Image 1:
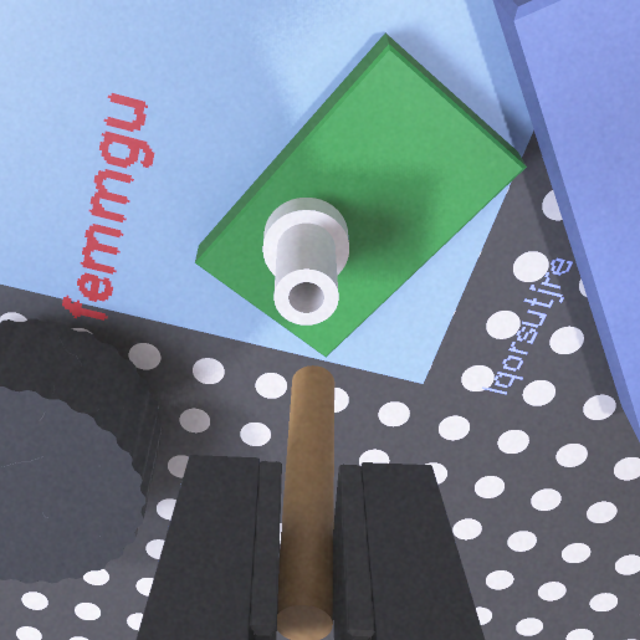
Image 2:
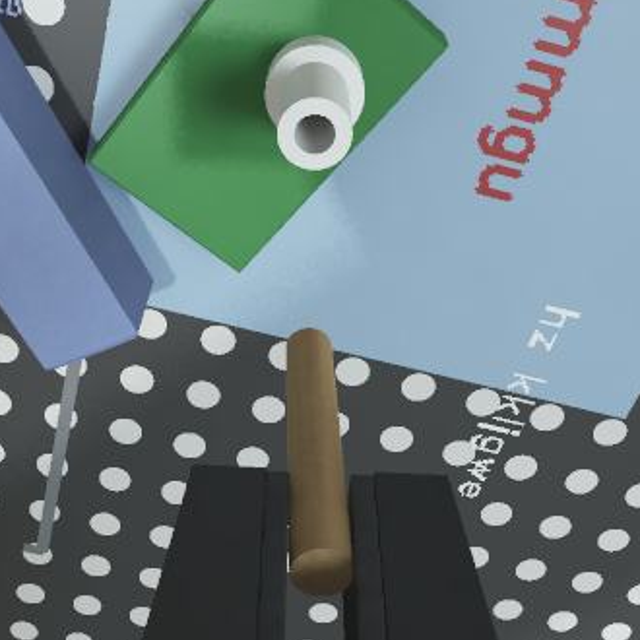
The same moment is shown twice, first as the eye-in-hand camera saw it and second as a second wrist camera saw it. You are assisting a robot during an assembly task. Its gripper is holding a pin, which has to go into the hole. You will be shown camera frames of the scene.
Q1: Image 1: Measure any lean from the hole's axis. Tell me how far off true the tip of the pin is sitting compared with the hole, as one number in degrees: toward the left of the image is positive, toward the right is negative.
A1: -2.0°
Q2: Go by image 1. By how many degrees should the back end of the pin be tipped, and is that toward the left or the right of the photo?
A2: 2.0°, toward the right.
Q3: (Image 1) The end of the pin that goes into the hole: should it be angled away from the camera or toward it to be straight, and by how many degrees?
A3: Away from the camera, 2.2°
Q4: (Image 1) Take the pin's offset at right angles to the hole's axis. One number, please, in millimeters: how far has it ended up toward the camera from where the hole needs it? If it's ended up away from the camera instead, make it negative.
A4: +8.5 mm
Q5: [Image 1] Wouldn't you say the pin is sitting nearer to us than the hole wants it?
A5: Yes
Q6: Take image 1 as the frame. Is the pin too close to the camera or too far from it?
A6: Too close
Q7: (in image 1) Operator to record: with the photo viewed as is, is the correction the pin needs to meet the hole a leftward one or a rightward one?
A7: Leftward
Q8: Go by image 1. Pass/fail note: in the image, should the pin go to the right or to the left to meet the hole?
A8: To the left
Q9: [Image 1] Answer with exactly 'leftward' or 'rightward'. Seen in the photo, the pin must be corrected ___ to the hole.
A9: leftward
